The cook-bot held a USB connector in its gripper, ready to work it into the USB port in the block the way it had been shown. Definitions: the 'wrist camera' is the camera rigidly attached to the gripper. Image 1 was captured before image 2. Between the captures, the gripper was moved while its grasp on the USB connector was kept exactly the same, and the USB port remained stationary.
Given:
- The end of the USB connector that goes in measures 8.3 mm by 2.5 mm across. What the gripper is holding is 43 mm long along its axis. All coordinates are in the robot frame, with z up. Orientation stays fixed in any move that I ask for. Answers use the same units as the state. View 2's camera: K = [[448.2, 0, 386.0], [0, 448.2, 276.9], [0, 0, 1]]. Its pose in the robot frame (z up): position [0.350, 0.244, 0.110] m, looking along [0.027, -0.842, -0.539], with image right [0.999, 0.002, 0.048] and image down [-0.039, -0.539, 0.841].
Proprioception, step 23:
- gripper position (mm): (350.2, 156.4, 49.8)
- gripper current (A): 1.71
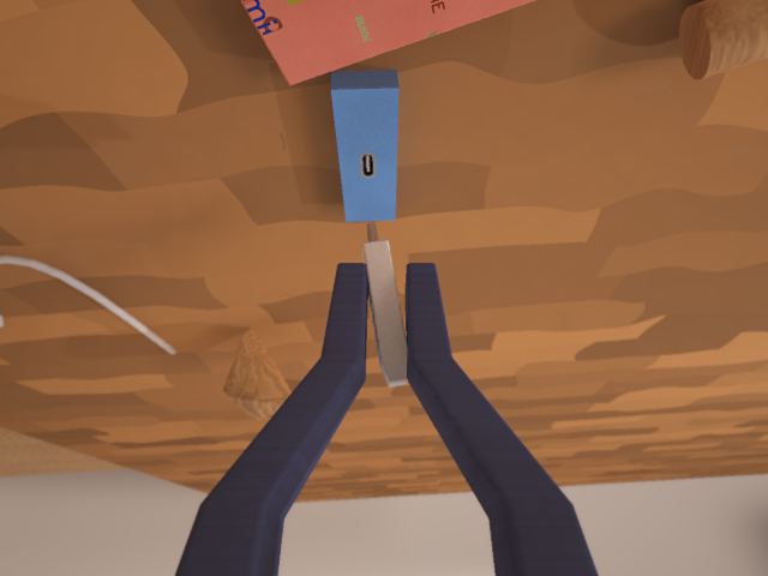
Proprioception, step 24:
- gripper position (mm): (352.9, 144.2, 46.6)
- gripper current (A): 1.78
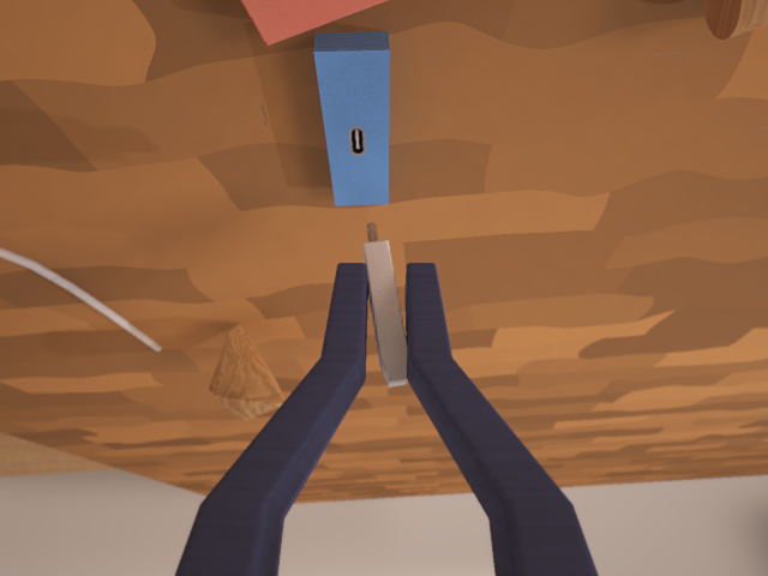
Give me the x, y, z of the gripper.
(352.9, 144.2, 46.6)

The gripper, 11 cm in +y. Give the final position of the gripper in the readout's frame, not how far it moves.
(352.9, 254.2, 46.6)
